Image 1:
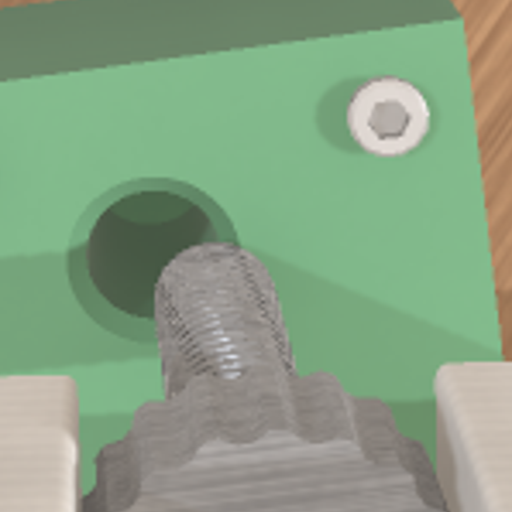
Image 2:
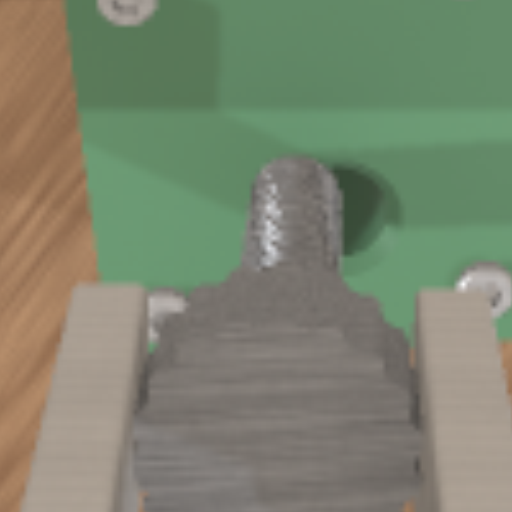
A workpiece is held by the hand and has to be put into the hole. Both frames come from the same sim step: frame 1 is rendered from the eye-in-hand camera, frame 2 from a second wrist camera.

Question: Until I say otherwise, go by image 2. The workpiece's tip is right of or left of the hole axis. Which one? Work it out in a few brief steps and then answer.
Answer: Tip at [295, 196], hole at [338, 219]
Gap along the axis ≈ 0.4 mm
Pushed straight in, it lands at [295, 193]
Its miss has a component of 42.1 px left
Scale that way ≈ 11.48 px/mm
Offset = 42.1 / 11.48 = 3.7 mm
Answer: Left

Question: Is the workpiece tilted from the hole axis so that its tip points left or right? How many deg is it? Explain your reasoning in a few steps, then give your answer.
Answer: Tip at [295, 196]
30 mm back along its center line: [282, 372]
If it were straight, that would be at [296, 398]
The difference has a component of 13.1 px left
At about 14.2 px/mm, that's 13.1 / 14.2 = 0.9 mm
Its back end leans asin(0.9 / 30) = 2° that way, so its tip points right
Answer: Right, 2°

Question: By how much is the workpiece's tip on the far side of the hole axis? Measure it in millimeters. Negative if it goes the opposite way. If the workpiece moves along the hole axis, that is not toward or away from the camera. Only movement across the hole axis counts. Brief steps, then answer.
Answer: Image 2: tip at [295, 196], hole at [338, 219]
Image 1: tip at [214, 296], hole at [153, 260]
Let g be the gap along the axis, d the offset away from image 2's camera, and s the offset to the right in image 2
s ≈ -3.7 mm
In image 2 it looks -2.1 mm out along the axis: 0.48 g + 0.88 d + 0.02 s = -2.1
In image 1 it looks 2.5 mm out along the axis: 0.3 g - 0.95 d + 0.03 s = 2.5
Solving: g = 0.5 mm, d = -2.6 mm
Answer: -2.6

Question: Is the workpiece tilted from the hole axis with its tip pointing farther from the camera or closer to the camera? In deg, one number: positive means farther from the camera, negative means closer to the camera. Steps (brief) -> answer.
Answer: Tip at [295, 196]
30 mm back along its center line: [282, 372]
If it were straight, that would be at [296, 398]
The difference has a component of 25.9 px closer to the camera
At about 12.57 px/mm, that's 25.9 / 12.57 = 2.1 mm
Its back end leans asin(2.1 / 30) = 4° that way, so its tip points farther from the camera
Answer: +4

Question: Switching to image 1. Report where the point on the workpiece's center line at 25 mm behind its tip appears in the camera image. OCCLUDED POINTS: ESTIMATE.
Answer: [247, 469]

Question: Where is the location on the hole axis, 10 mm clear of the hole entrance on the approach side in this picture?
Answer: [156, 310]

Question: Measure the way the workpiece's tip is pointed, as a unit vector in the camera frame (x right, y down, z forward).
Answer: [-0.02, -0.26, 0.96]

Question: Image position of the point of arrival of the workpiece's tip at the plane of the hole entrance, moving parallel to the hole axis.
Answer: [213, 294]

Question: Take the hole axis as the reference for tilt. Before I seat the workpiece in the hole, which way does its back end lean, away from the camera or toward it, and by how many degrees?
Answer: Away from the camera, by 4 degrees.
